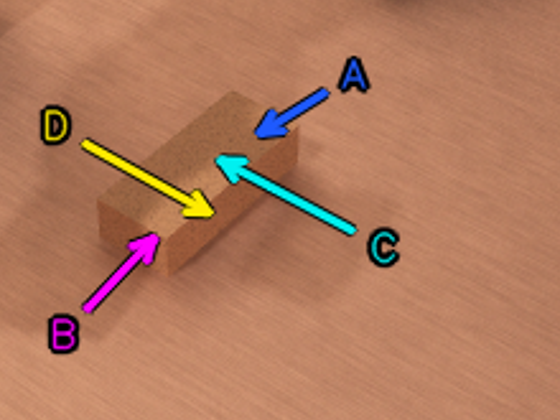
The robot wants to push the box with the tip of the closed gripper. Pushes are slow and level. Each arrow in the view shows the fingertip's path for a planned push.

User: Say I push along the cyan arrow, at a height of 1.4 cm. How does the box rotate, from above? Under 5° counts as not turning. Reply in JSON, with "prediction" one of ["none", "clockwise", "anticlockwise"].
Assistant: {"prediction": "anticlockwise"}
